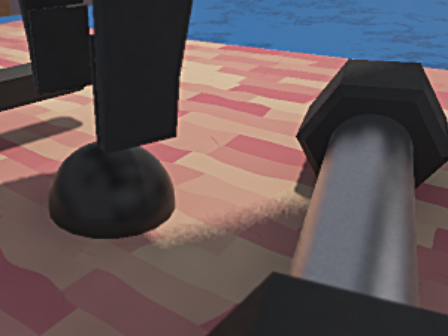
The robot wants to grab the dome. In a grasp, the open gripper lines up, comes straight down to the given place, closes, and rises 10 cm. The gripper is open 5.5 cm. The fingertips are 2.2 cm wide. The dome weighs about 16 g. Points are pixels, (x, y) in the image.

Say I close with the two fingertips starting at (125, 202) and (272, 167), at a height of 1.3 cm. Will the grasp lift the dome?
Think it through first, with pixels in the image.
Way in: a finger hits the dome at (110, 167).
Answer: No
